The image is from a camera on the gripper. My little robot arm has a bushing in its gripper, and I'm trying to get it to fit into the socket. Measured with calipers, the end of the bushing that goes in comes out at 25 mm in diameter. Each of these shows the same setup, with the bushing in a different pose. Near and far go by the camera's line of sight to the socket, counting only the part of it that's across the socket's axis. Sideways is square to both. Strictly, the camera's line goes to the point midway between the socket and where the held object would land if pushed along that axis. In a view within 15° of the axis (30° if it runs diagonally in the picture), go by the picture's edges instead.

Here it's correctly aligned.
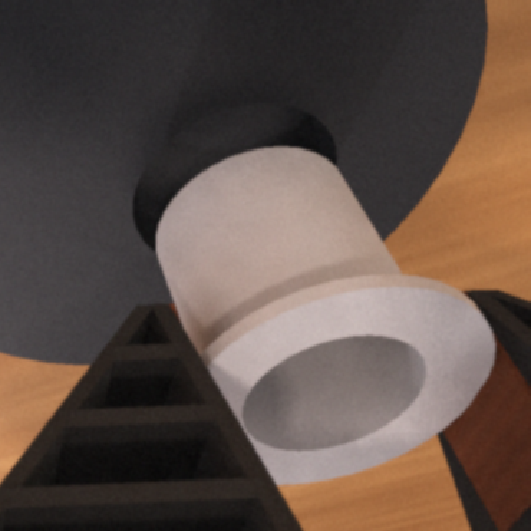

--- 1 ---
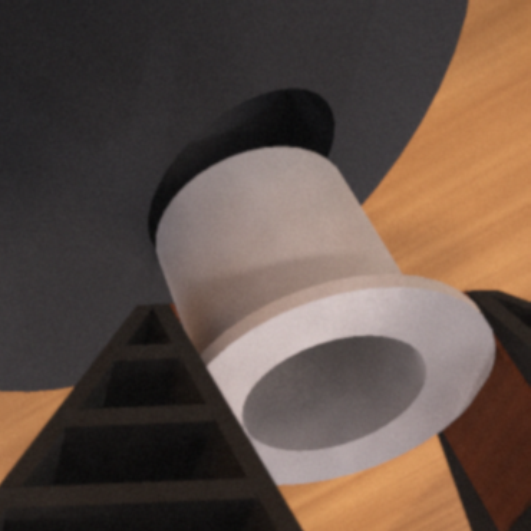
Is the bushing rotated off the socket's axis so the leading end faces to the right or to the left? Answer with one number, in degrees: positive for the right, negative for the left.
12

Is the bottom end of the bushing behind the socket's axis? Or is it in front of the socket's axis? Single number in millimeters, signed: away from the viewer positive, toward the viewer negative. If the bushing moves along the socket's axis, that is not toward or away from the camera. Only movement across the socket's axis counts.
3.2

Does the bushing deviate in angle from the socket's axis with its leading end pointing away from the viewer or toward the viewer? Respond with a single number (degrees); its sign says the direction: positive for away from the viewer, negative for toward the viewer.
14

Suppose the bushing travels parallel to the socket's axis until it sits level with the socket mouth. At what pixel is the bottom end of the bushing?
[232, 207]

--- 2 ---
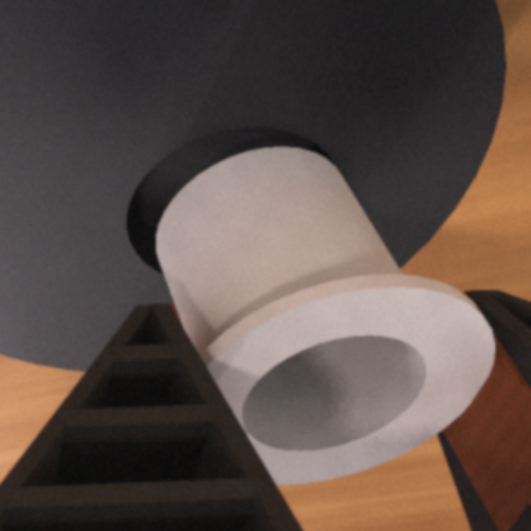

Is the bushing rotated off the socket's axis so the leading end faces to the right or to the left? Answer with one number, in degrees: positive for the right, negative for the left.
-8

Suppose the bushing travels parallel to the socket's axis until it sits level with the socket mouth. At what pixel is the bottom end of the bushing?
[246, 211]

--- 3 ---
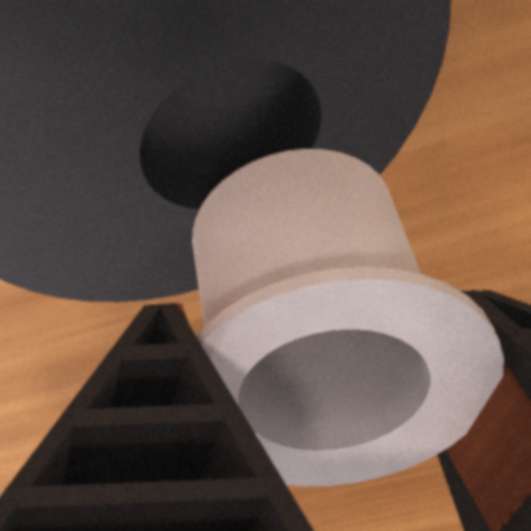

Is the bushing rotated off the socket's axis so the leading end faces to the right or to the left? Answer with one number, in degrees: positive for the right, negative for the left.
6

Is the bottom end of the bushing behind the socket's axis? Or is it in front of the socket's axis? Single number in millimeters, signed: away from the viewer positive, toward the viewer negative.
-4.5

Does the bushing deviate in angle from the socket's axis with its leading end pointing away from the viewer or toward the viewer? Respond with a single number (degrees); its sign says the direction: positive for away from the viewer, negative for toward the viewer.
5

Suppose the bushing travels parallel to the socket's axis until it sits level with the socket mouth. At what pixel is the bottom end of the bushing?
[235, 111]

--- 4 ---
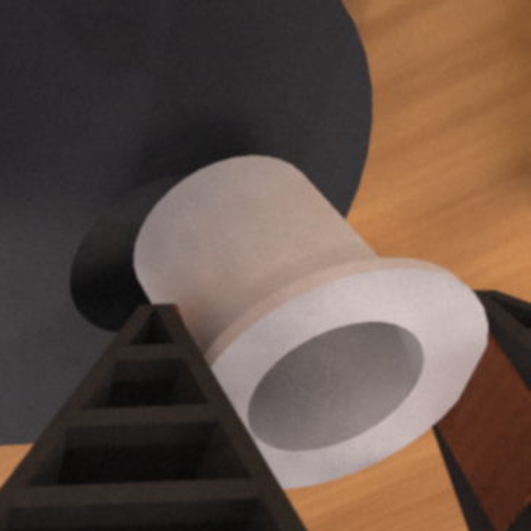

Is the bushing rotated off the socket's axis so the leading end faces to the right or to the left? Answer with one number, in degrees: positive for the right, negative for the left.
3

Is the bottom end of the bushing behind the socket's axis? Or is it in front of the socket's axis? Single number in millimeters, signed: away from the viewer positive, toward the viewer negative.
-1.9

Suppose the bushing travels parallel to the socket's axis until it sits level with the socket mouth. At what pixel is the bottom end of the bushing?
[203, 214]

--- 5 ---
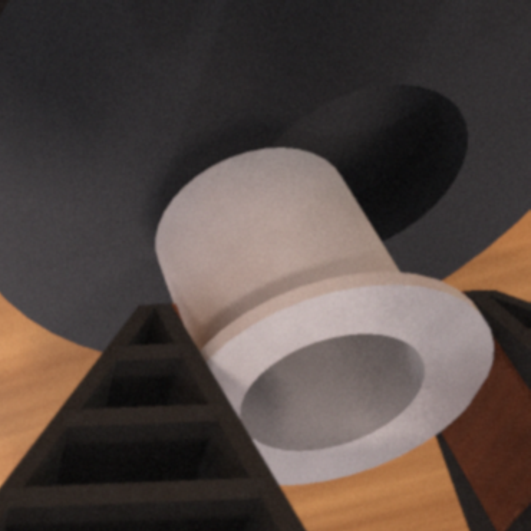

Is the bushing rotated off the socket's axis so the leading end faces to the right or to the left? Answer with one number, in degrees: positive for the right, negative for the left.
0

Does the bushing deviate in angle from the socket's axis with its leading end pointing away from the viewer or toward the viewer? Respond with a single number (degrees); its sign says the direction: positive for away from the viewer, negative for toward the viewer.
1

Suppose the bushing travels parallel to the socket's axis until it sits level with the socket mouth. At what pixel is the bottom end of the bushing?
[242, 212]

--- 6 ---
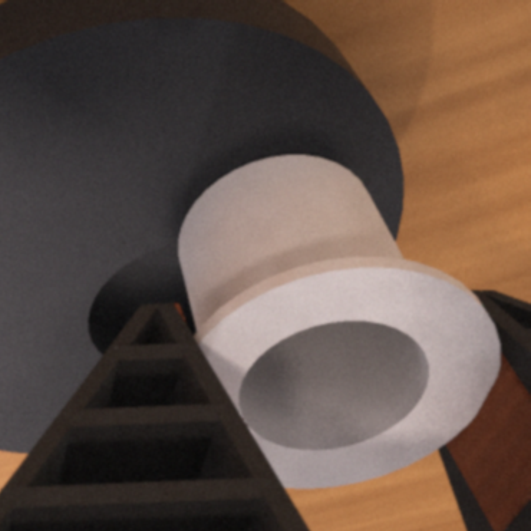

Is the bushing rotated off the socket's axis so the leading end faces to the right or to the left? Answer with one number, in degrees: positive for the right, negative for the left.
4

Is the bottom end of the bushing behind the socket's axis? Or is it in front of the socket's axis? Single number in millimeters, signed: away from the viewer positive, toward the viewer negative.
-11.3

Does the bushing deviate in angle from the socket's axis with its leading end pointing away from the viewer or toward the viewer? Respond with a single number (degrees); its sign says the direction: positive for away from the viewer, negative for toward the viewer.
9

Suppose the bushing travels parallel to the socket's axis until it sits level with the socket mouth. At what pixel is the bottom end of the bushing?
[263, 217]

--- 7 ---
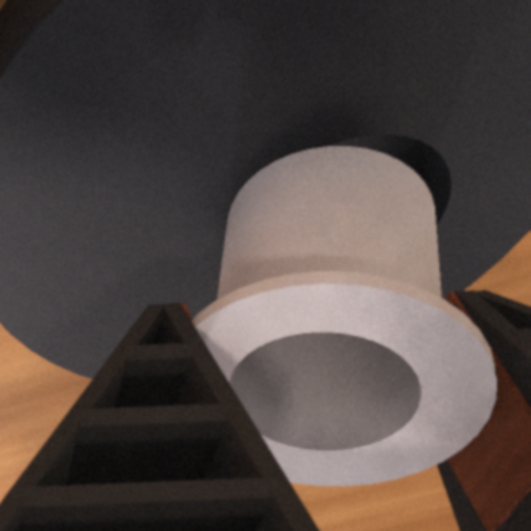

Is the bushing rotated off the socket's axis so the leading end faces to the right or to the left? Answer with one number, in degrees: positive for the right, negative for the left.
17

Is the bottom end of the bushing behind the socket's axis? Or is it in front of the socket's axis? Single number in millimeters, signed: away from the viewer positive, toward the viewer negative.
-5.6

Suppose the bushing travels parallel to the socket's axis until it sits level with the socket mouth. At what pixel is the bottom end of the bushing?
[314, 203]
